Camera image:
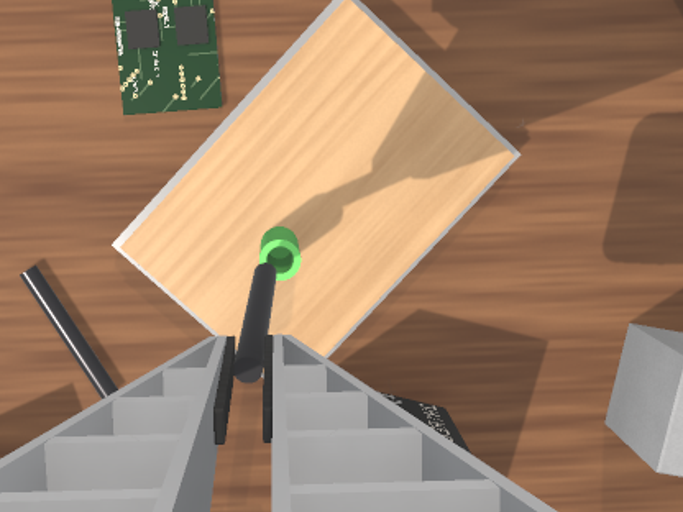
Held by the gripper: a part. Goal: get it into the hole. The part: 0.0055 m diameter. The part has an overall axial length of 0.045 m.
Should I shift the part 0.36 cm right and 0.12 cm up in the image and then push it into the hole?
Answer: No. Tilt the part's back end 3.6 degrees right and 11.1 degrees up in the image, pivoting on its tip. Then make that move, and push it straight in.
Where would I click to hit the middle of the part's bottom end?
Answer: [265, 273]
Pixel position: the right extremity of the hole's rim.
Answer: [293, 260]
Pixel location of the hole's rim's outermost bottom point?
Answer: [280, 273]
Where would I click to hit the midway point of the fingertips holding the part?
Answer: [250, 348]
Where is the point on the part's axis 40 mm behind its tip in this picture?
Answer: [250, 356]
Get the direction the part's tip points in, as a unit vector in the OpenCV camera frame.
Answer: [0.05, -0.31, 0.95]
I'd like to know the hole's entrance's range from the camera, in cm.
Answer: 19.6 cm
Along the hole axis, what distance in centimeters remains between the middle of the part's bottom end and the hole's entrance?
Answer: Can't tell exactly when looking along the axis: about 0.00 to 1.70 cm. A look from the side would help.
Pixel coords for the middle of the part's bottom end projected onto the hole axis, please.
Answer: [280, 268]
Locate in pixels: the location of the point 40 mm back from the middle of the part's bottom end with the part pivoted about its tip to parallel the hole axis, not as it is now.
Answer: [263, 318]
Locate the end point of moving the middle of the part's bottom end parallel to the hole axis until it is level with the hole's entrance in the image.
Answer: [265, 264]
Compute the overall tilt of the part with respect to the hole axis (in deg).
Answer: 11.7 degrees
